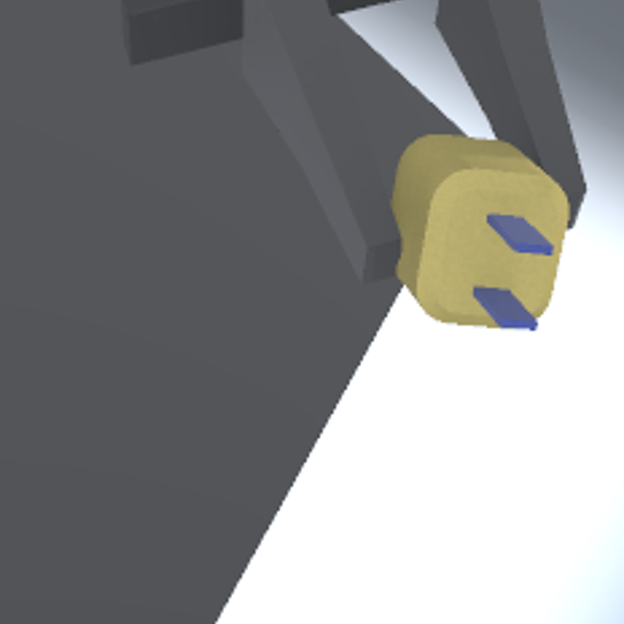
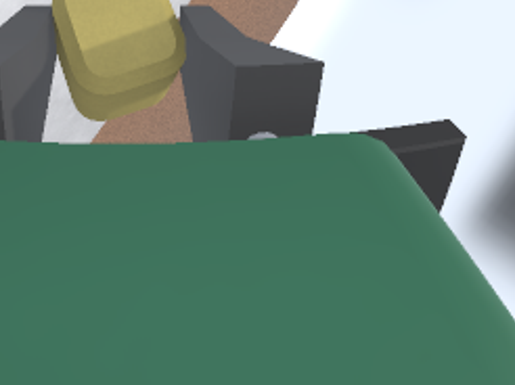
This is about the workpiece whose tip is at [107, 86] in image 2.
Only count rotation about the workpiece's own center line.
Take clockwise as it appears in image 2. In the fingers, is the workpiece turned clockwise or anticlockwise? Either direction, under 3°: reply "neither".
anticlockwise
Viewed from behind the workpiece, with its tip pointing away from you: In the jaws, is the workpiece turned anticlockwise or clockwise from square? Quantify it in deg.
anticlockwise, 19°
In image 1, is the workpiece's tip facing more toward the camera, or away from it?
toward
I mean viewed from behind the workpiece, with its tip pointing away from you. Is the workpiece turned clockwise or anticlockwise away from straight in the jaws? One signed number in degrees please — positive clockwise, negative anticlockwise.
-19
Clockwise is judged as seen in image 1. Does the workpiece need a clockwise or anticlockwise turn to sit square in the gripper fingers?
anticlockwise
